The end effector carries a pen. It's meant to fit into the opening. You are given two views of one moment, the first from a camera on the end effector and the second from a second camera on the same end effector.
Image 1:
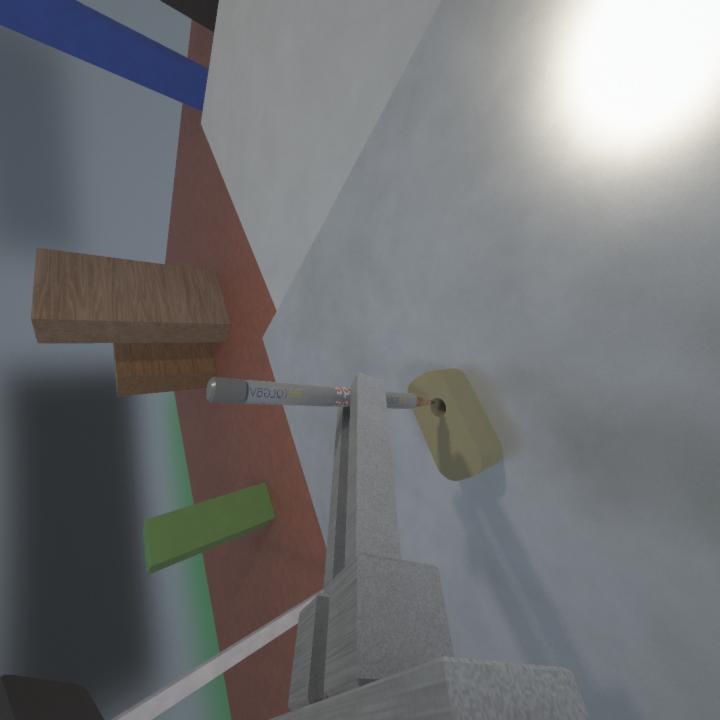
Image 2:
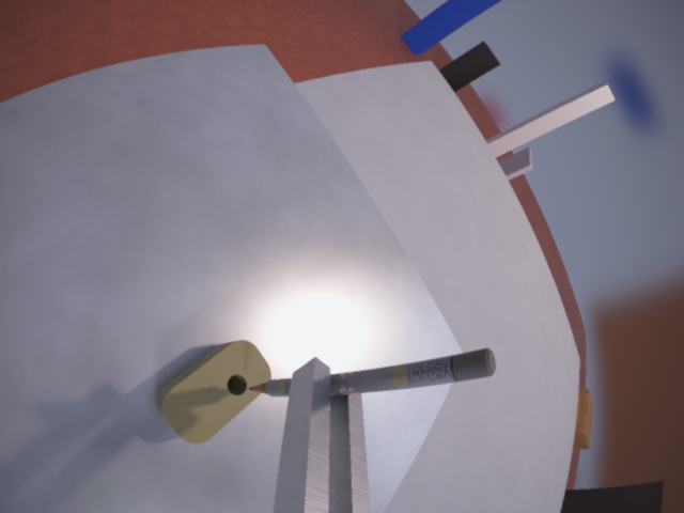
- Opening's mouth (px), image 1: (438, 407)
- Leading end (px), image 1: (434, 402)
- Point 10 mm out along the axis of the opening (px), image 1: (427, 409)
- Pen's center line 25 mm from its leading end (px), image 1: (406, 400)
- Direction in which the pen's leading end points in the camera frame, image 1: [0.78, 0.12, 0.61]
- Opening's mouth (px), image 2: (237, 385)
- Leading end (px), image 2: (249, 388)
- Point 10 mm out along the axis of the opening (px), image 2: (244, 385)
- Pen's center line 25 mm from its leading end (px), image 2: (277, 387)
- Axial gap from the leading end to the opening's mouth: 6.3 mm
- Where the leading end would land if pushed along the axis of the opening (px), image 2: (244, 388)
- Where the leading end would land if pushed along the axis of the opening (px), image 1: (441, 401)

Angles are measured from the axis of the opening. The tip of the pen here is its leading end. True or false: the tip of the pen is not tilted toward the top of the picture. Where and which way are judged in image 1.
True

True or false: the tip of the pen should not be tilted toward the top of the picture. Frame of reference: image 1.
False

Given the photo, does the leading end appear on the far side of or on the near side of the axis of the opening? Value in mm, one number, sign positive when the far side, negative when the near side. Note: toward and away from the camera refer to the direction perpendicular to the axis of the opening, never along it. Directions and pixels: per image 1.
-3.6

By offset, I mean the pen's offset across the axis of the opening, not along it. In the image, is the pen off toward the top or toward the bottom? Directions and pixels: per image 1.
Top

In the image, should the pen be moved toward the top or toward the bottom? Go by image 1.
Bottom

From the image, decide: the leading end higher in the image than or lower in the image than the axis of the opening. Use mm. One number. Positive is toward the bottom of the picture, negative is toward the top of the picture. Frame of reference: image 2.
1.4

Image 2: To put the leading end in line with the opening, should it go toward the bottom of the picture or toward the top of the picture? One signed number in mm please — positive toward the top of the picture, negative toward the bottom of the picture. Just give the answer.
1.4
